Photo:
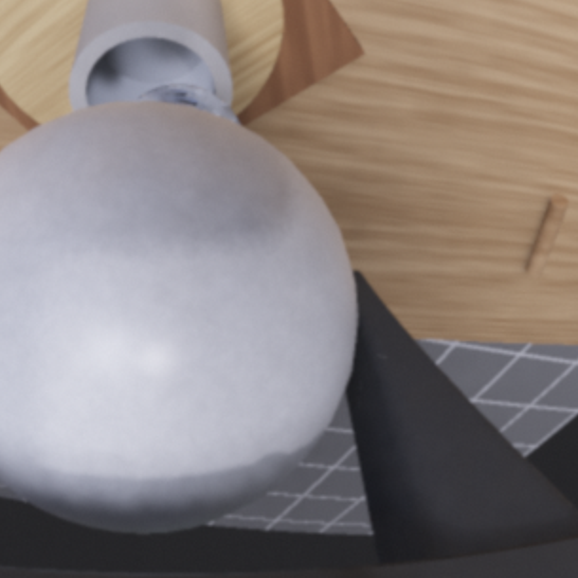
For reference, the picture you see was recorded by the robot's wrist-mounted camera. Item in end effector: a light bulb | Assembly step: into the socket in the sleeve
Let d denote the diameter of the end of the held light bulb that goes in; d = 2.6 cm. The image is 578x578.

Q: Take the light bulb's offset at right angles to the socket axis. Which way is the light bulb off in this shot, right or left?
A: It's off to the right.
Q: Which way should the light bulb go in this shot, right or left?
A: It should go left.
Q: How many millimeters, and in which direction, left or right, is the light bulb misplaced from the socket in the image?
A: 6.3 mm, right
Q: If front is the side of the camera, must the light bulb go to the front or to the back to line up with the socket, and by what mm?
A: To the front, 1.8 mm.
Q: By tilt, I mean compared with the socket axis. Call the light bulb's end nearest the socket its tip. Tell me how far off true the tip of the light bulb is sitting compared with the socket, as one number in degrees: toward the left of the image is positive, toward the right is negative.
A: -6°
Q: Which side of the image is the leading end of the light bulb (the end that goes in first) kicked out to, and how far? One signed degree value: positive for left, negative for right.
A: -6°
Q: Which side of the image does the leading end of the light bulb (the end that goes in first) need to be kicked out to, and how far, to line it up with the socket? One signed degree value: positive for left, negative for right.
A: 6°
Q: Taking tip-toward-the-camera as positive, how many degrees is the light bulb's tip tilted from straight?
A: -15 degrees
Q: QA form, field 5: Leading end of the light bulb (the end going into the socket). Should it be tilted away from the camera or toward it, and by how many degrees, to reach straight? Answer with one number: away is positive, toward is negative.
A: -15°
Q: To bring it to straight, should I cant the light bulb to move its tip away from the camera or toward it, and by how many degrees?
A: Tip toward the camera, 15°
